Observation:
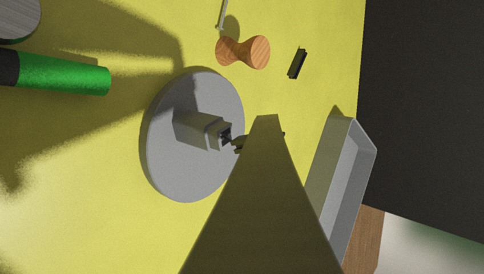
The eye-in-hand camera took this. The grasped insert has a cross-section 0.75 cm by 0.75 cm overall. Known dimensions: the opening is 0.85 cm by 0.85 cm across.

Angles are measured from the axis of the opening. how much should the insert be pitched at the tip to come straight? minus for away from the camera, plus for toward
+13°

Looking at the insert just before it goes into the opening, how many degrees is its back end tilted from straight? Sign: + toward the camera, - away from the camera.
+13°

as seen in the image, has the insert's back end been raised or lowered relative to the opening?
it's been raised.

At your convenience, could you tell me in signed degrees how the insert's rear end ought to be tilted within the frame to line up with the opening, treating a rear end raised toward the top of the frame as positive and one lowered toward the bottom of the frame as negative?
-16°

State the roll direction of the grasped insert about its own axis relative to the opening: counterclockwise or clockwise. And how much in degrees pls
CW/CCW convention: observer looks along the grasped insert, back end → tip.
Hard to tell from this view: probably between 24 degrees clockwise and 4 degrees counterclockwise. A closer look or another angle would help.

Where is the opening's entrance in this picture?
(226, 136)

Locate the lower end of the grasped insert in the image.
(236, 145)

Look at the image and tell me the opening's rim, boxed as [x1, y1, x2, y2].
[220, 127, 231, 146]

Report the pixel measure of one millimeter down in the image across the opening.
1.8

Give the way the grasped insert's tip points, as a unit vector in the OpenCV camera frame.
[-0.66, 0.11, 0.74]

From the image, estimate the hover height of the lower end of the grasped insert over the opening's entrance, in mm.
8.8

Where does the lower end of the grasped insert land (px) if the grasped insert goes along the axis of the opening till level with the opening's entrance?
(224, 141)
